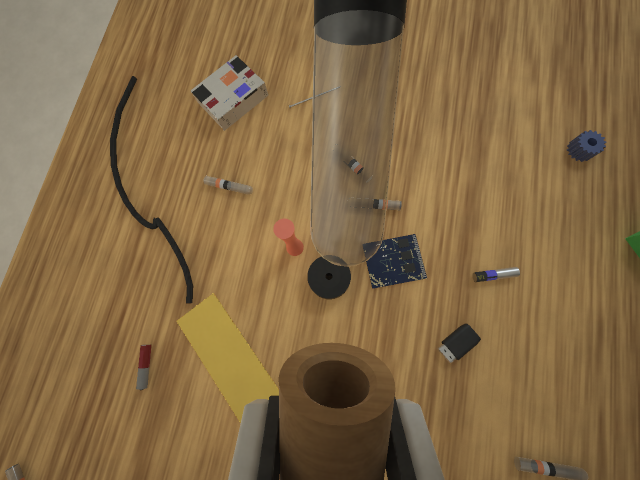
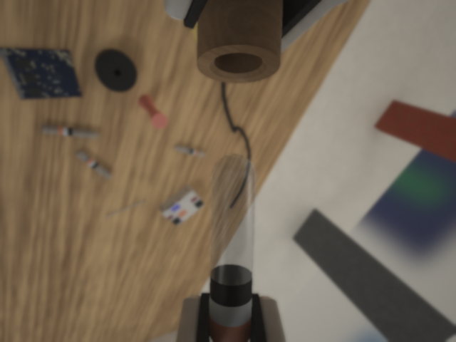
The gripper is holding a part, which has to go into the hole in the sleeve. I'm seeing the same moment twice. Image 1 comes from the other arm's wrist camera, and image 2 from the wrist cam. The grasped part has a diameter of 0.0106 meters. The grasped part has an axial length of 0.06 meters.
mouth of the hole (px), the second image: [238, 67]
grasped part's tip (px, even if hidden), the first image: [344, 263]
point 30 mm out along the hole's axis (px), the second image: [234, 193]
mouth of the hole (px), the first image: [336, 376]
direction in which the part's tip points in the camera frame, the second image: [0.02, -1.00, -0.06]
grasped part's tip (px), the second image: [234, 154]
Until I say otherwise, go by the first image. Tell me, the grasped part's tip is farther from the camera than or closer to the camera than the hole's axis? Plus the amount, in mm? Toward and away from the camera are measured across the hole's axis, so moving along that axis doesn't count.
0.0 mm
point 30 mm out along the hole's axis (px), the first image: [346, 200]
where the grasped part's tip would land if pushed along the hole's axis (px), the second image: [236, 67]
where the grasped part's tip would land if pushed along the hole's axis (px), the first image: [338, 376]
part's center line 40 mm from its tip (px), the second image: [230, 312]
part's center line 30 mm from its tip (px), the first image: [358, 28]
